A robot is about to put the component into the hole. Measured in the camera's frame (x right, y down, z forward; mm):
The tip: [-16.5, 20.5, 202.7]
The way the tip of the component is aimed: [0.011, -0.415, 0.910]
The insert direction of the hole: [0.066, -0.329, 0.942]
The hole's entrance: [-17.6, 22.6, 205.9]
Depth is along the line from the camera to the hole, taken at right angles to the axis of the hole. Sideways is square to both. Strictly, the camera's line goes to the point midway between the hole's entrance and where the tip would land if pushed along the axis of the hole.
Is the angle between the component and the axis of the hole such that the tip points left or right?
Left

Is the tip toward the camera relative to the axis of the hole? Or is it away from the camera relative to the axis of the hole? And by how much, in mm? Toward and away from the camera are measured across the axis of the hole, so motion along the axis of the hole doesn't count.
3 mm toward

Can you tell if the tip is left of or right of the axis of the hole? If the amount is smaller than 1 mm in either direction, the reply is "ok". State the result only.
ok

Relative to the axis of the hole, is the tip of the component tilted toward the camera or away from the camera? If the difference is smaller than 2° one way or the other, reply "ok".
Toward
